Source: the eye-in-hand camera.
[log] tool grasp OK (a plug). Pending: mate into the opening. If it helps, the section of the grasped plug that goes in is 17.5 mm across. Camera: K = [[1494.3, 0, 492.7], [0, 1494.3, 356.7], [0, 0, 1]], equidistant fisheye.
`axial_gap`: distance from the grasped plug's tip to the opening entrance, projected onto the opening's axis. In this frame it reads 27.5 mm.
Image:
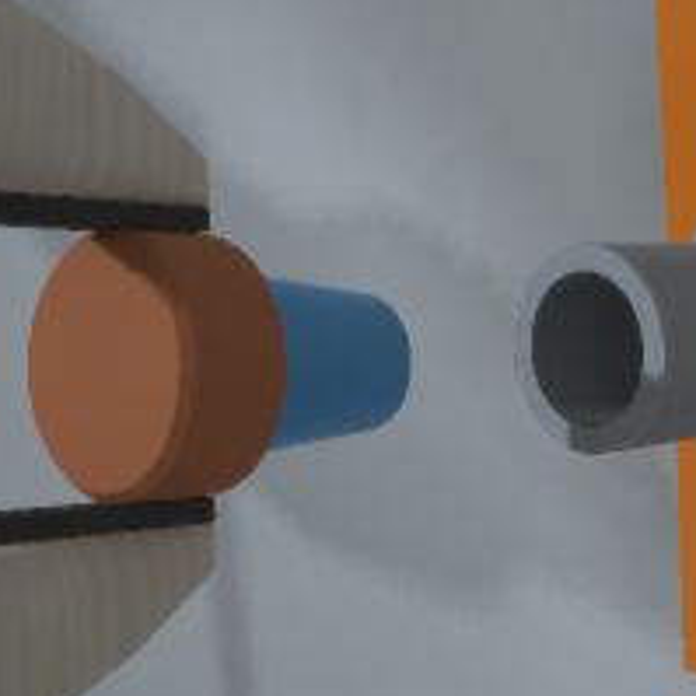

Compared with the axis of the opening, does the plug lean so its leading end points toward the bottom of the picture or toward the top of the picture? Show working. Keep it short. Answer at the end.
Leading end at (359,362)
30 mm back along its center line: (133,366)
If it were straight, that would be at (102,383)
The difference has a component of 14.6 px toward the top of the picture
At about 10.93 px/mm, that's 14.6 / 10.93 = 1.3 mm
Its tail end leans asin(1.3 / 30) = 2° that way, so its leading end points toward the bottom of the picture
Answer: down

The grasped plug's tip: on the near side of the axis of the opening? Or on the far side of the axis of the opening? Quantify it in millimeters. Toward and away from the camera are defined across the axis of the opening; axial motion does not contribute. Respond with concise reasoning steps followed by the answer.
Leading end at (359,362), opening at (585,349)
Gap along the axis ≈ 27.5 mm
Pushed straight in, it lands at (548,346)
Its miss has a component of 36.0 px to the far side
Scale that way ≈ 6.1 px/mm
Offset = 36.0 / 6.1 = 5.9 mm
Answer: far side, 5.9 mm

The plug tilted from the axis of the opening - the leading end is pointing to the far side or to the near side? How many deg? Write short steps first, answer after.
Leading end at (359,362)
30 mm back along its center line: (133,366)
If it were straight, that would be at (102,383)
The difference has a component of 26.9 px to the near side
At about 4.97 px/mm, that's 26.9 / 4.97 = 5.4 mm
Its tail end leans asin(5.4 / 30) = 10° that way, so its leading end points to the far side
Answer: far side, 10 degrees
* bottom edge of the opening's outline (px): (591,428)
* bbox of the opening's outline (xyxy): [530, 270, 643, 427]
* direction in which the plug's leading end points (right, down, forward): [0.61, -0.01, 0.79]
